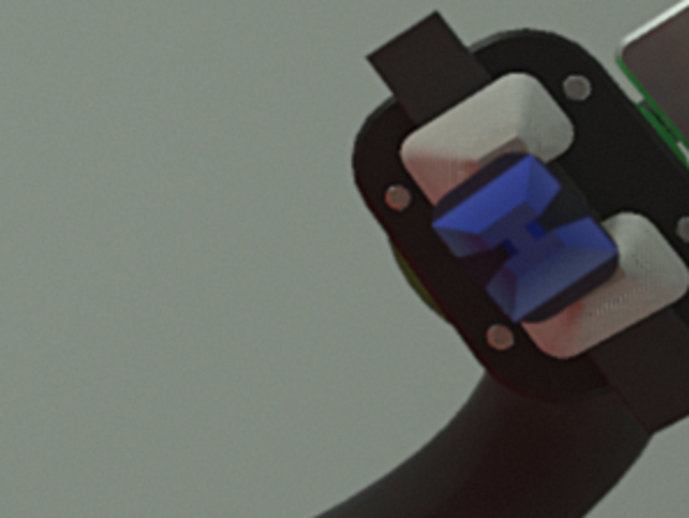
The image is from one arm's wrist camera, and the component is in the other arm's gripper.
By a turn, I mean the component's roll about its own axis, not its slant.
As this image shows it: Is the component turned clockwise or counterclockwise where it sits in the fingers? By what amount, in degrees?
4° counterclockwise
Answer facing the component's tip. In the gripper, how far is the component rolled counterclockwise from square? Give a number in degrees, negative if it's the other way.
4
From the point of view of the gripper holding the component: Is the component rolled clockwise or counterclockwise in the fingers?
clockwise
